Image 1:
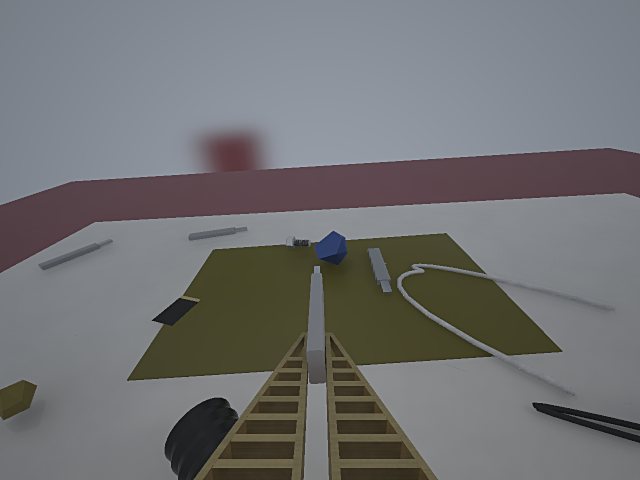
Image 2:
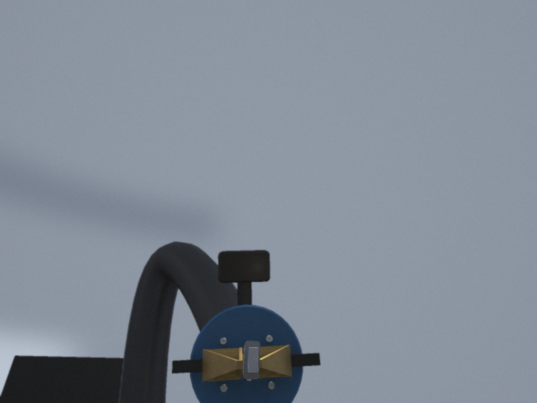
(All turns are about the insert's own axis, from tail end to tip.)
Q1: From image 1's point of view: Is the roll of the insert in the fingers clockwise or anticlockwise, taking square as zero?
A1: anticlockwise
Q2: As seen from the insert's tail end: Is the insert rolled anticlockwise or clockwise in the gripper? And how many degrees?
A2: 5° anticlockwise
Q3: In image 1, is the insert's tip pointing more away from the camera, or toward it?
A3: away
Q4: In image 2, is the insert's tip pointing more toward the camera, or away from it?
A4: toward
